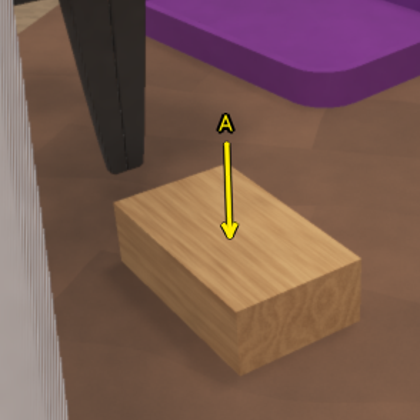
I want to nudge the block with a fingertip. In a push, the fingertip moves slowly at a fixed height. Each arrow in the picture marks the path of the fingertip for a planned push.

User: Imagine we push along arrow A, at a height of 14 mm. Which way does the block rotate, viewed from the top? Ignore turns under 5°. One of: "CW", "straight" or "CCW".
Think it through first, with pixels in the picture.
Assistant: The push goes from [226, 143] to [229, 236].
In the picture, it goes mostly down.
The center of mass is at [233, 259].
The push's line passes through the center of mass.
Pushing down, through the center of mass, slides it with almost no turn.
Answer: straight
